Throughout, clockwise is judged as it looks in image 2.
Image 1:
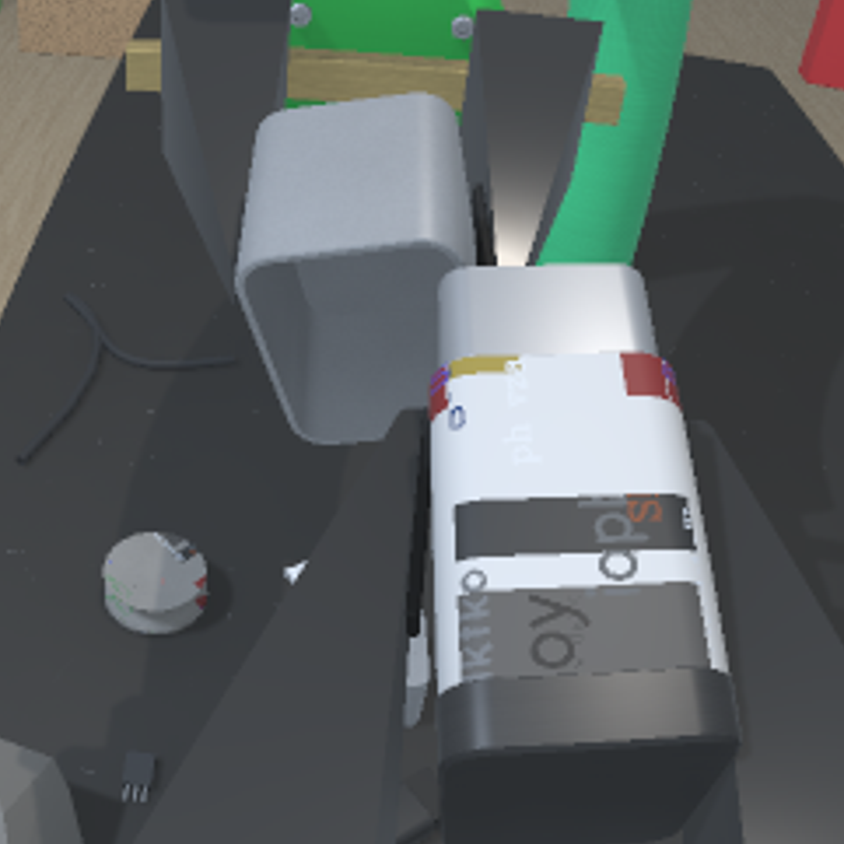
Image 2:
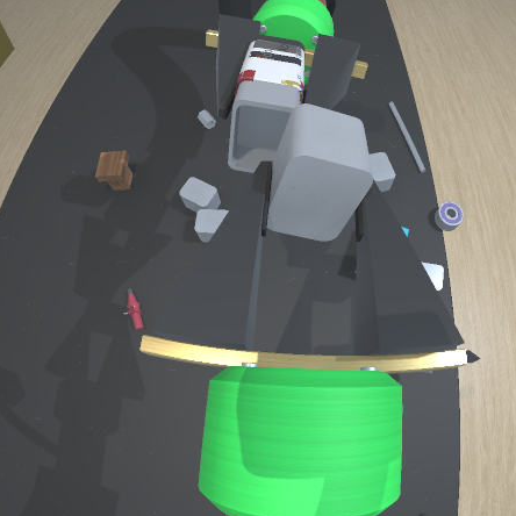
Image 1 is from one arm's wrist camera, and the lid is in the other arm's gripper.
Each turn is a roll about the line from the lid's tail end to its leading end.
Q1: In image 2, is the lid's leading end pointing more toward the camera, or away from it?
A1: Away
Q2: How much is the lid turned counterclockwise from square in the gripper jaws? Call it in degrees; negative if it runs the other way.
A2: -14
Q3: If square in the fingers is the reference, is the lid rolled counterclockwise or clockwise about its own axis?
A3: Clockwise
